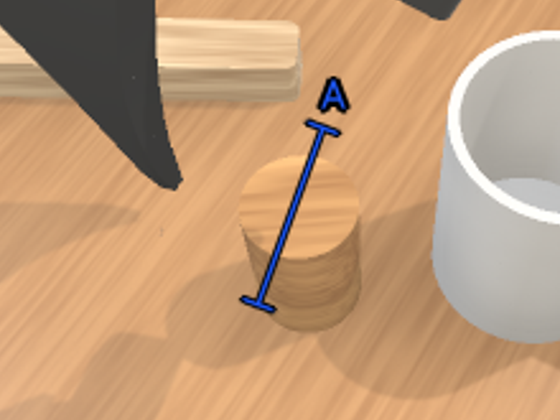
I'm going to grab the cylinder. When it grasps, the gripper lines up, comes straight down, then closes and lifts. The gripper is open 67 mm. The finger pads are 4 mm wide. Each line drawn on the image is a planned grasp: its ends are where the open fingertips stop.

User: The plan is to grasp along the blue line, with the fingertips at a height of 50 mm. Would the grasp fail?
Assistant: No.
